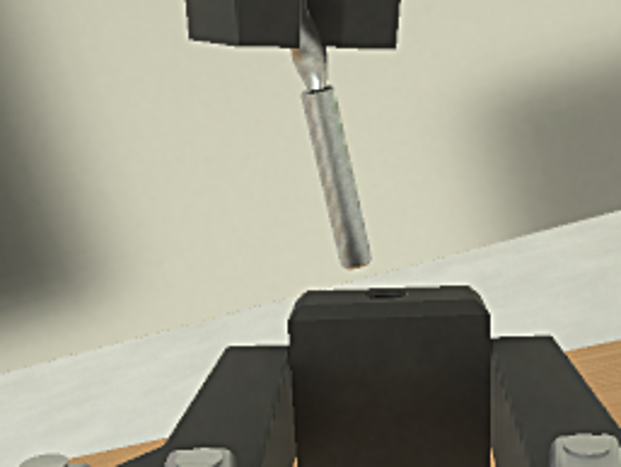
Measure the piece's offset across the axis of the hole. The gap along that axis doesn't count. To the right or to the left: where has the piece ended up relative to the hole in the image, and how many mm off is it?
To the left, 4.1 mm

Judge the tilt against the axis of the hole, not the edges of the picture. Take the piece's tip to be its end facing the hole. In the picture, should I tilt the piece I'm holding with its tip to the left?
Yes

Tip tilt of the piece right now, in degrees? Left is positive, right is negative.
-10°

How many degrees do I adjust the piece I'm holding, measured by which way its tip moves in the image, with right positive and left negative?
-10°

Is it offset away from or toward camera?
Away

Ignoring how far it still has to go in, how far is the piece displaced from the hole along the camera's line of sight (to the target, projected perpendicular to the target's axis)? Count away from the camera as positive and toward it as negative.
+14.6 mm

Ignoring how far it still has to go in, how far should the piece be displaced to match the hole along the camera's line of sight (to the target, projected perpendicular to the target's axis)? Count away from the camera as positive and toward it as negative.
-14.6 mm

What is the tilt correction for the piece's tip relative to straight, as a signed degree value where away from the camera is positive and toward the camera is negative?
-7°

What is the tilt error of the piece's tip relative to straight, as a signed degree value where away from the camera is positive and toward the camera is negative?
+7°
